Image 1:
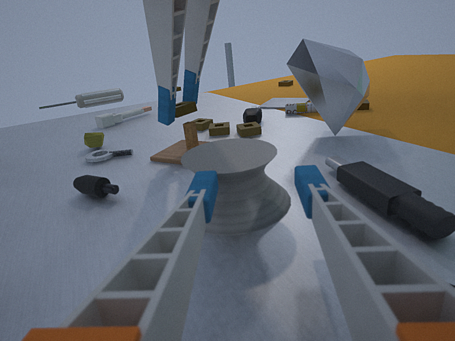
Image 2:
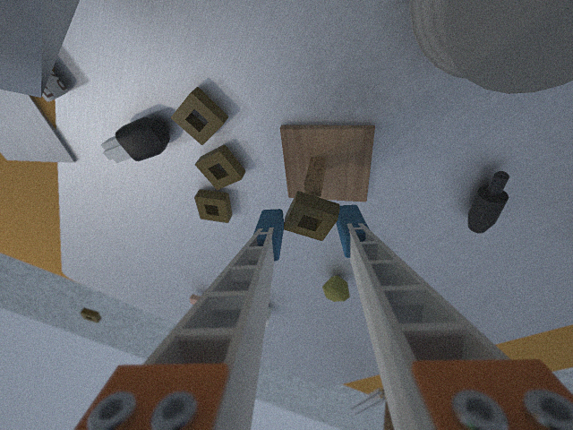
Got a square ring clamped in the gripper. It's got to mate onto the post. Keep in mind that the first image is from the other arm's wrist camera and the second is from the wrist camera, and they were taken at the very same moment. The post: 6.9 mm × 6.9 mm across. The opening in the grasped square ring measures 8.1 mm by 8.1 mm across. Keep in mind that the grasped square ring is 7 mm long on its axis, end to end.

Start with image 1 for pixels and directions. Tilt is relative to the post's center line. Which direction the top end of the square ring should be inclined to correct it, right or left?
It should be inclined to the right.

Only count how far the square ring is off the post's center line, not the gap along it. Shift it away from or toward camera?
Toward

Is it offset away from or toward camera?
Away

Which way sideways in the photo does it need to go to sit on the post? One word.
right

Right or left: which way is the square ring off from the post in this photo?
It's off to the left.

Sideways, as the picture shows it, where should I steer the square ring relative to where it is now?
Further right
